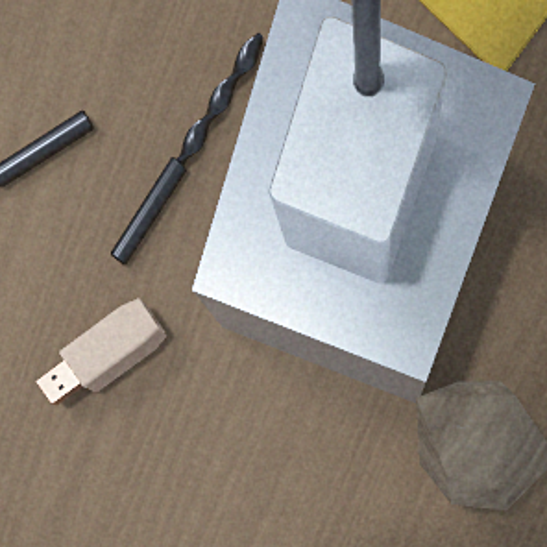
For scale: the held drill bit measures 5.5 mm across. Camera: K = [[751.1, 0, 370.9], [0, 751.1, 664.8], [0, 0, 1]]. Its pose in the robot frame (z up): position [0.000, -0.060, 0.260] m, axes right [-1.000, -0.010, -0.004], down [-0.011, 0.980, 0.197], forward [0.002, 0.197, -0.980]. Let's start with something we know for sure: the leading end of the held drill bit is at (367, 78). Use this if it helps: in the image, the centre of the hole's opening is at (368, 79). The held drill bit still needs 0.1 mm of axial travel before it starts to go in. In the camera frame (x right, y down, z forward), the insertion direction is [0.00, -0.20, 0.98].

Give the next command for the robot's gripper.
It's lined up and straight, so push it straight in.
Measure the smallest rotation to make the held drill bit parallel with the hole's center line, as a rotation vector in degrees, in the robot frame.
[0, 0, 0]
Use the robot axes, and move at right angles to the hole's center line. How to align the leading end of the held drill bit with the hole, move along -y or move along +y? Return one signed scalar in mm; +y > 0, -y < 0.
0
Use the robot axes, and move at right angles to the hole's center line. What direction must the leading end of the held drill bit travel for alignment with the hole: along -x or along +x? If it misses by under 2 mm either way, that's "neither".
neither
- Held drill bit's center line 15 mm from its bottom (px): (366, 36)
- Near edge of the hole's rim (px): (368, 95)
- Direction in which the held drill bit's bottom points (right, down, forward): [0.00, -0.20, 0.98]
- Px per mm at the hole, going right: 4.5
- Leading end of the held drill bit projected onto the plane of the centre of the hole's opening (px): (367, 79)
